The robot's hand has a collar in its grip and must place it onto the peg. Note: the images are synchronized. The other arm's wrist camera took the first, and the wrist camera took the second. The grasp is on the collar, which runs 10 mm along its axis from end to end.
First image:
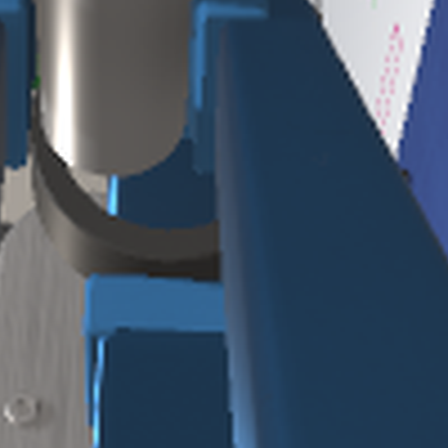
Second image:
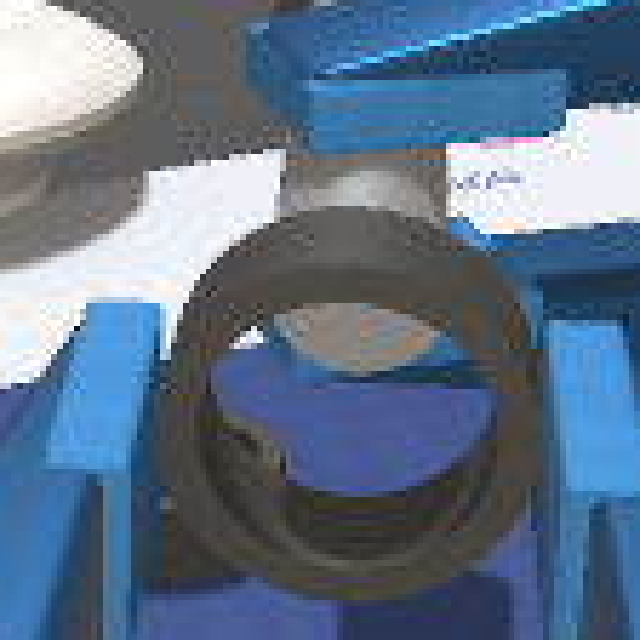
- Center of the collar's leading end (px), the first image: (169, 126)
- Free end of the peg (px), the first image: (113, 111)
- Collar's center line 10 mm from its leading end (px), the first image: (167, 174)
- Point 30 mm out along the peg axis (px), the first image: (114, 256)
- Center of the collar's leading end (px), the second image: (353, 371)
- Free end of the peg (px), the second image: (360, 291)
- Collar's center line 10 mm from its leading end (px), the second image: (346, 438)
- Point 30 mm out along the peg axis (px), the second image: (351, 504)
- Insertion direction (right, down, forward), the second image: [0.04, -0.35, 0.93]
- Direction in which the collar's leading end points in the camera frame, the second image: [0.07, -0.35, 0.94]
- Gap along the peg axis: 2.6 mm
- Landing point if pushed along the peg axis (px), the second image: (354, 354)
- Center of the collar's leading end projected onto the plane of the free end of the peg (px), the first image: (169, 112)
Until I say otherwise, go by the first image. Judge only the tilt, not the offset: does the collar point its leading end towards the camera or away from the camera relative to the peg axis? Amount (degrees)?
1.8 degrees towards
